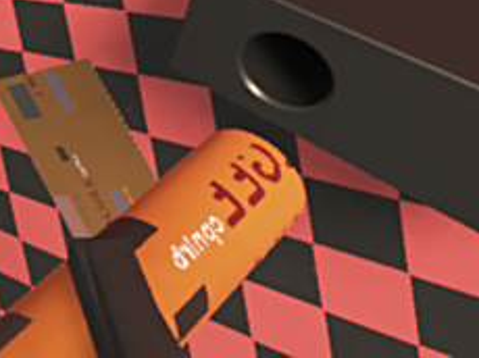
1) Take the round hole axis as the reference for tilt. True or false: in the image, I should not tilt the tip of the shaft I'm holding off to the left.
False

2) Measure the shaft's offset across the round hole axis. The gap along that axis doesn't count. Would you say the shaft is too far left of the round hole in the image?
No

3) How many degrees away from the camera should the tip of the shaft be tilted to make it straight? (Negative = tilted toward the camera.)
2°

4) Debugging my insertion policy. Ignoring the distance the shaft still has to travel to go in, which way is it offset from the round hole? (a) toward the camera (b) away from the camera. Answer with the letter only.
a

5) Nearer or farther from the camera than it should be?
nearer
